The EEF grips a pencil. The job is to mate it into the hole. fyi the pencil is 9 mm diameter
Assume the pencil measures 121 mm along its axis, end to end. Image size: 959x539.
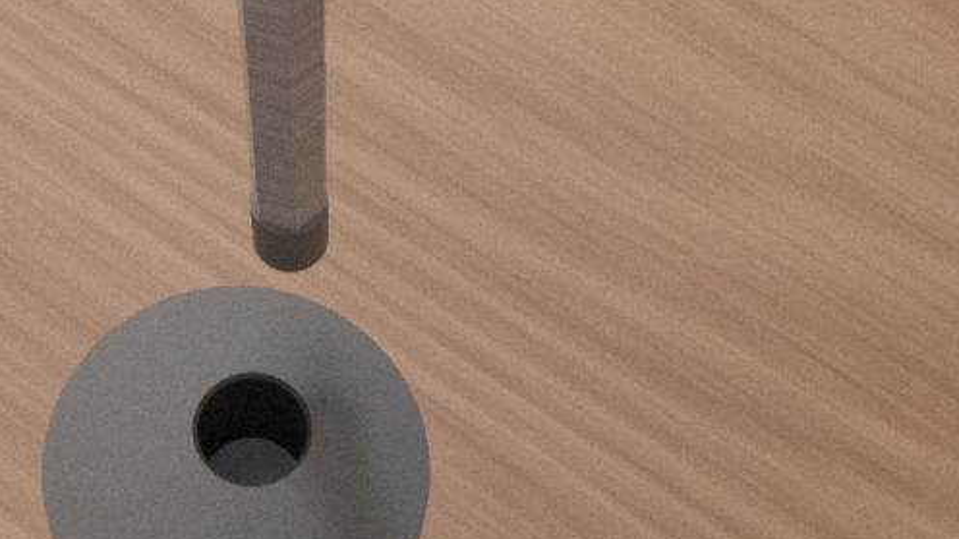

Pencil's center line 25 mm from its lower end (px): (286, 141)
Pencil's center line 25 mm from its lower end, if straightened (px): (294, 148)
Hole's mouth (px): (252, 428)
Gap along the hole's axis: 21.1 mm
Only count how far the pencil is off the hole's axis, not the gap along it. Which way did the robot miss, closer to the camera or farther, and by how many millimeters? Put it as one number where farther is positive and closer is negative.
+16.4 mm
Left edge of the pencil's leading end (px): (261, 241)
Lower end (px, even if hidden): (290, 241)
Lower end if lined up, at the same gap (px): (252, 370)
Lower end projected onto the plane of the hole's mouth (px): (288, 307)
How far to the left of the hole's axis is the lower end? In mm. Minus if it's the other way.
-4.2
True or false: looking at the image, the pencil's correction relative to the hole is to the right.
False
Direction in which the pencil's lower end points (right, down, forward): [0.03, 0.47, 0.88]
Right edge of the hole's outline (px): (307, 430)
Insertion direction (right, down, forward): [-0.01, 0.45, 0.90]
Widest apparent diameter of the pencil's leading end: 59 px
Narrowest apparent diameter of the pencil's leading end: 53 px
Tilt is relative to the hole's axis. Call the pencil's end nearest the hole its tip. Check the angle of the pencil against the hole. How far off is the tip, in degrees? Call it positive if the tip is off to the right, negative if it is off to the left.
+2.1°
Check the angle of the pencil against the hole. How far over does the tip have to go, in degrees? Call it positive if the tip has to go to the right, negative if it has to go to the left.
-2.1°
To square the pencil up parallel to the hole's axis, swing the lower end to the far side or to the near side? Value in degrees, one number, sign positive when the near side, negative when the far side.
-1.7
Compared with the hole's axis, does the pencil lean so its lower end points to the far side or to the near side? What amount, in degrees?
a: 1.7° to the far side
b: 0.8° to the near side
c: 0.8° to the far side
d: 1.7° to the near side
d
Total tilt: 2.7°
